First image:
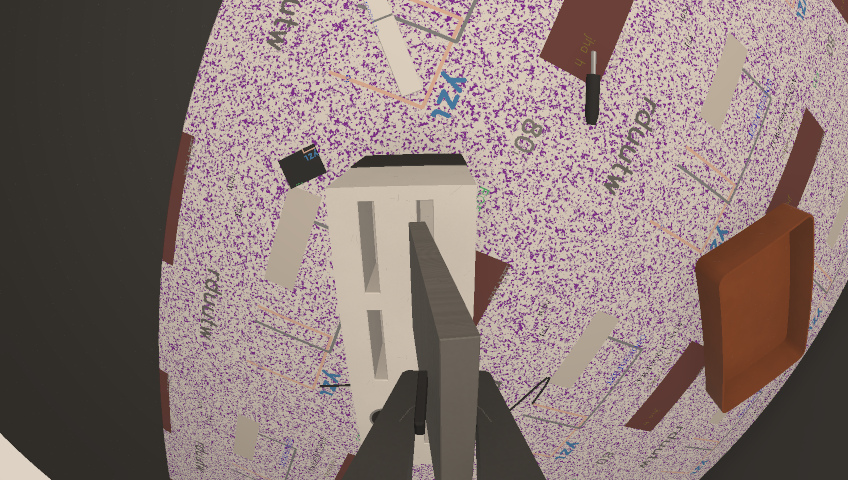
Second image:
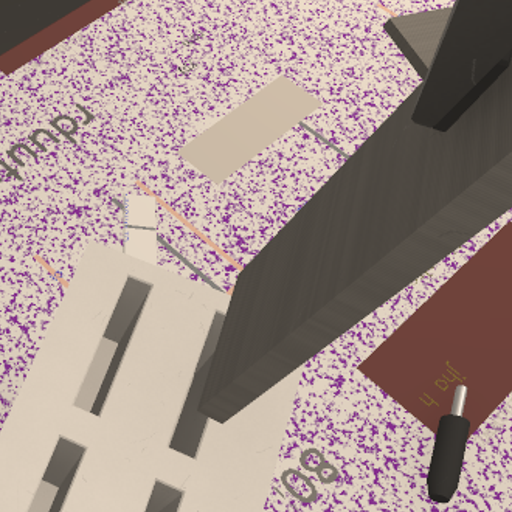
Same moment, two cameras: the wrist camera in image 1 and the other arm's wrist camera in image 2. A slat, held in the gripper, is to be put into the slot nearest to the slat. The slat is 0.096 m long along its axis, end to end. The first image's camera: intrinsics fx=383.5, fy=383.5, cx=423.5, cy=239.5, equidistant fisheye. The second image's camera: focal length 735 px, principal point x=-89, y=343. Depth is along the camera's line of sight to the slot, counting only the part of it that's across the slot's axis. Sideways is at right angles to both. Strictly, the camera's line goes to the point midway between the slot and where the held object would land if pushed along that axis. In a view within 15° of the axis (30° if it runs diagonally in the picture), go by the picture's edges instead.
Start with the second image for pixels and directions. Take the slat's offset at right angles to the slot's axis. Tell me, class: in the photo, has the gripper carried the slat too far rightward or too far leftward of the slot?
It has carried it too far leftward.

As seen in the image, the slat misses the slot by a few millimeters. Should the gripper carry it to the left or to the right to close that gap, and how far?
To the right, 1.5 mm

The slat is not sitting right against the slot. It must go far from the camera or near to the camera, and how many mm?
Far from the camera, by 3.0 mm.

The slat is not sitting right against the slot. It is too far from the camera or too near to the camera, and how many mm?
Too near to the camera, by 3.0 mm.

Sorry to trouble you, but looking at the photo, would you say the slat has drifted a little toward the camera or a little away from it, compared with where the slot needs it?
toward

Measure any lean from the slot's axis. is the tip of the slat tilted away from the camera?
no

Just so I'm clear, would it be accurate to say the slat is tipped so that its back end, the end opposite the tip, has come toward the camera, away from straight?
No

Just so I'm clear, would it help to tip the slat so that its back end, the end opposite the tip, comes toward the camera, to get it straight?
Yes

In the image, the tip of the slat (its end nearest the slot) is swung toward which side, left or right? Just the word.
left

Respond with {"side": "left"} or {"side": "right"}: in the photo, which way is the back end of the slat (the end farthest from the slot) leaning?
{"side": "right"}

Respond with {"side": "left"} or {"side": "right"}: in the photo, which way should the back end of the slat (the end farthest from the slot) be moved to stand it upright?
{"side": "left"}
